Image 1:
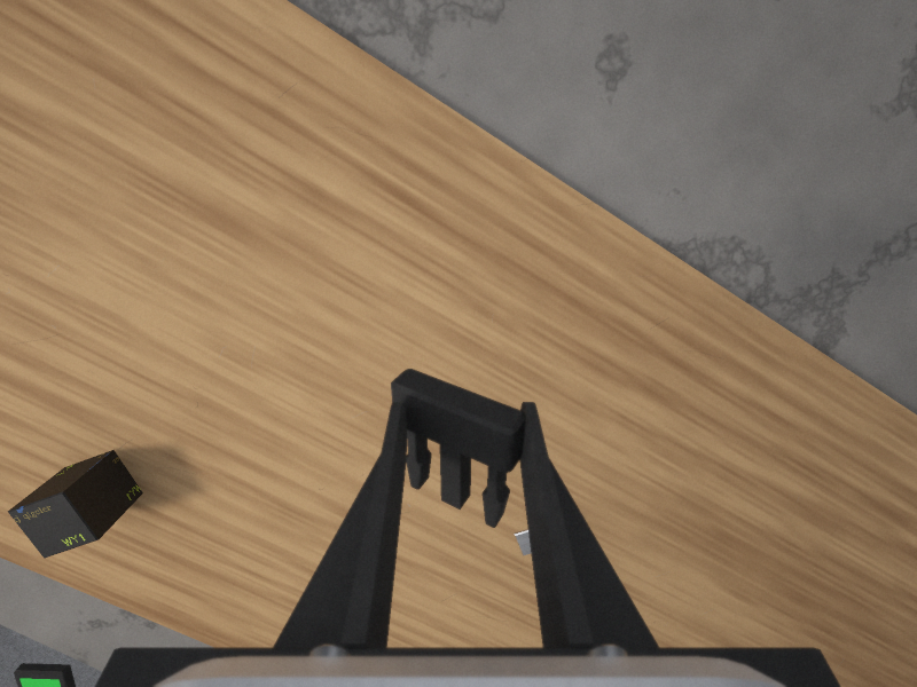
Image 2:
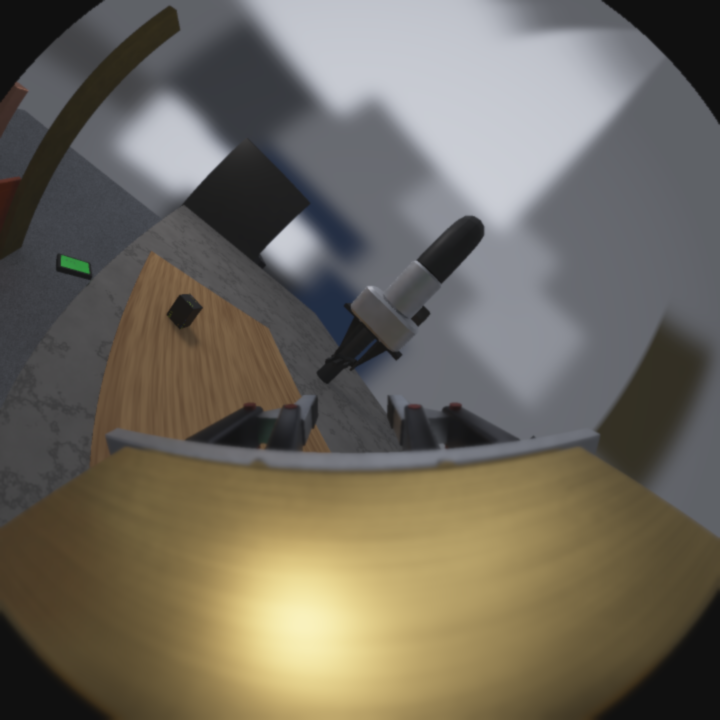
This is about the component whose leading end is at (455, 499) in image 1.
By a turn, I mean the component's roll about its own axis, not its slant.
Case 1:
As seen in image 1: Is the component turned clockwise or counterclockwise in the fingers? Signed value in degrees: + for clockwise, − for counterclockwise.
31

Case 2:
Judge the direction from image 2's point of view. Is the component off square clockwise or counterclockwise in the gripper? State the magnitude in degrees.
counterclockwise, 31 degrees

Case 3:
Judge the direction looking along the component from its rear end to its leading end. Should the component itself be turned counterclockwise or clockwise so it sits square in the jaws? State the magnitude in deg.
counterclockwise, 31 degrees

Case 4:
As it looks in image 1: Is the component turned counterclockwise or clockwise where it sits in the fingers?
clockwise
